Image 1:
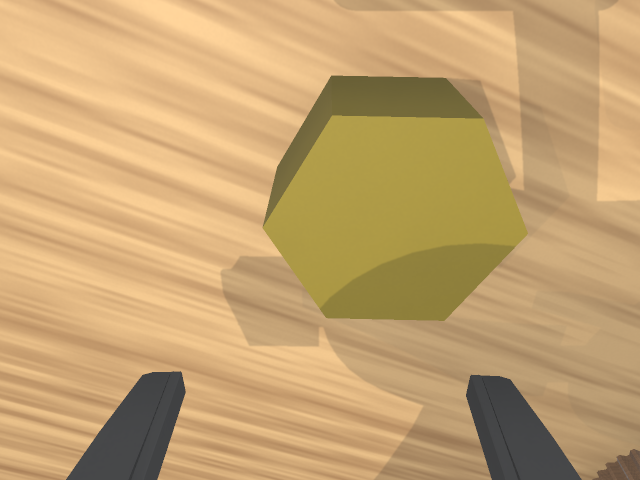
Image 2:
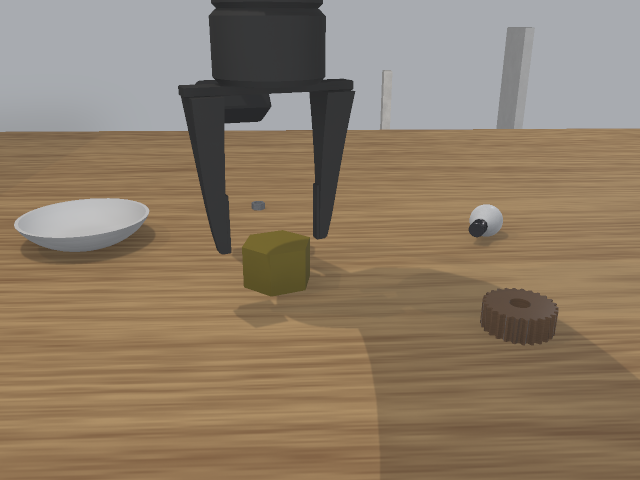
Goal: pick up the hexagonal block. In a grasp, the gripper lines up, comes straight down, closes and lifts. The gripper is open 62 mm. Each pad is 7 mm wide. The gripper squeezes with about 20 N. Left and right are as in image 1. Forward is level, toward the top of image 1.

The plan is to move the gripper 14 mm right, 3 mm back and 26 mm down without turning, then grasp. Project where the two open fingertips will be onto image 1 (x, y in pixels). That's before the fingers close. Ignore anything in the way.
[262, 314] and [494, 316]

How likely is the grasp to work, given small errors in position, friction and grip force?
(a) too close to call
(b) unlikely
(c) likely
b

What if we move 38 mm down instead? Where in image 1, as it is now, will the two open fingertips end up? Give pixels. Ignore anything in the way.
[218, 279] and [434, 281]
